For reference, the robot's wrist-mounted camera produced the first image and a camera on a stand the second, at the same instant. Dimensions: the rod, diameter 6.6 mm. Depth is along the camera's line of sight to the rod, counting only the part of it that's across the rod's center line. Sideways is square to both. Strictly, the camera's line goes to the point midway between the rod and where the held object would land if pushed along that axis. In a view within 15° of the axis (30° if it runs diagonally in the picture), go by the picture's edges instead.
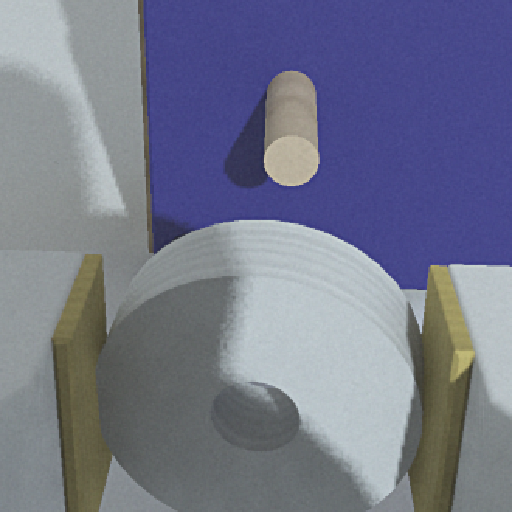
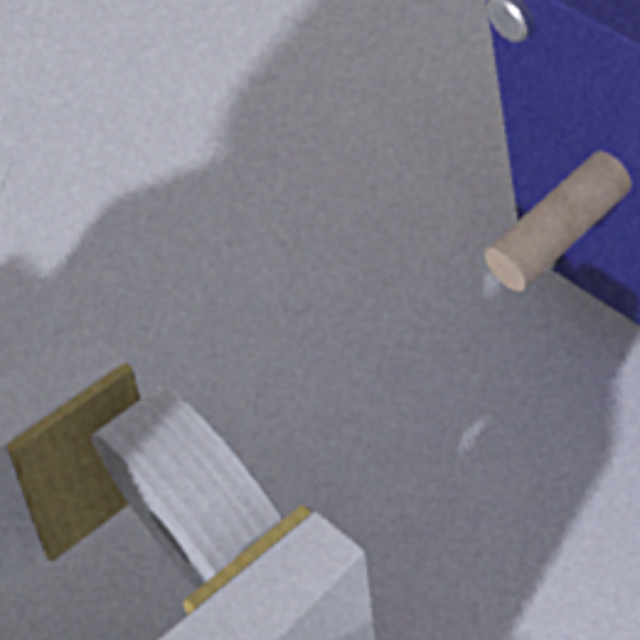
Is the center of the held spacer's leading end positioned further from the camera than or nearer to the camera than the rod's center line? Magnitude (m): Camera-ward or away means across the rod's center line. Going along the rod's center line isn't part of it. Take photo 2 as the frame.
0.000 m

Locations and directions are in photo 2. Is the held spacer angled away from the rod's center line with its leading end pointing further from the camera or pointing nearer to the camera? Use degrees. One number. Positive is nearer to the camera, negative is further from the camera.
4

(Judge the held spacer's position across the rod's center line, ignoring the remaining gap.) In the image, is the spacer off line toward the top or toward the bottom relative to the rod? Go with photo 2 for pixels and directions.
Toward the top

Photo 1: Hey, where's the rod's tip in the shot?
(291, 161)

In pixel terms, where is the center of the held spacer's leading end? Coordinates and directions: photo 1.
(268, 354)

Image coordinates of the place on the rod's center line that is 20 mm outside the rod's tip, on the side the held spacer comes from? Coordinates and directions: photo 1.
(291, 244)

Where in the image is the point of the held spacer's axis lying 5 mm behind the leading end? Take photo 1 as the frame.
(261, 388)

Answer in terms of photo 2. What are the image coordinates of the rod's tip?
(504, 270)

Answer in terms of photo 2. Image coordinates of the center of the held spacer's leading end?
(235, 485)

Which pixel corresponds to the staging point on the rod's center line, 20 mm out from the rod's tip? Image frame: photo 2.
(389, 375)

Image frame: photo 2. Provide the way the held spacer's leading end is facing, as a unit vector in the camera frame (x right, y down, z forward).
[0.73, -0.56, 0.39]

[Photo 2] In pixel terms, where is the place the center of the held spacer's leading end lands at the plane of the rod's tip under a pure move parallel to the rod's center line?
(490, 255)

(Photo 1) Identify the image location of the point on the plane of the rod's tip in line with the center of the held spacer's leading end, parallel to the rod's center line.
(273, 150)

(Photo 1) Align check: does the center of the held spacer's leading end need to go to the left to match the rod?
no

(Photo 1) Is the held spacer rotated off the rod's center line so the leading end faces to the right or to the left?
right

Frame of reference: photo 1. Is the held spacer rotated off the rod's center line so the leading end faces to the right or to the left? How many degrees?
right, 6 degrees
